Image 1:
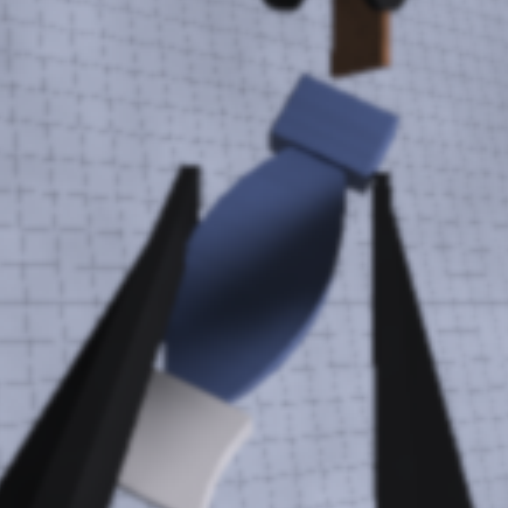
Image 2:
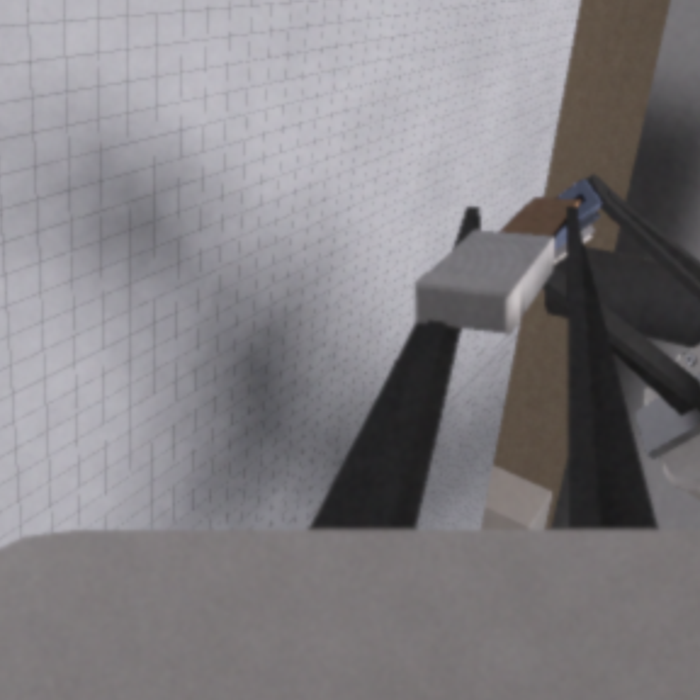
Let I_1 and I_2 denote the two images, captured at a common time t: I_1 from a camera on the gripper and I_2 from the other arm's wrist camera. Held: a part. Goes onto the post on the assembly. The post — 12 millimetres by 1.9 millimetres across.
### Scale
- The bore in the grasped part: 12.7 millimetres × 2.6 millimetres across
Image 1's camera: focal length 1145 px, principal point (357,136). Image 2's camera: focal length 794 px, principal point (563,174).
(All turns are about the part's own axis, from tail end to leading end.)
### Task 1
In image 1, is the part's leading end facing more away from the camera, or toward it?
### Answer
Away

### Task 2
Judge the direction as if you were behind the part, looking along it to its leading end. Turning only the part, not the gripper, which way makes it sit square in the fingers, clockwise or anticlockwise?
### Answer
Anticlockwise
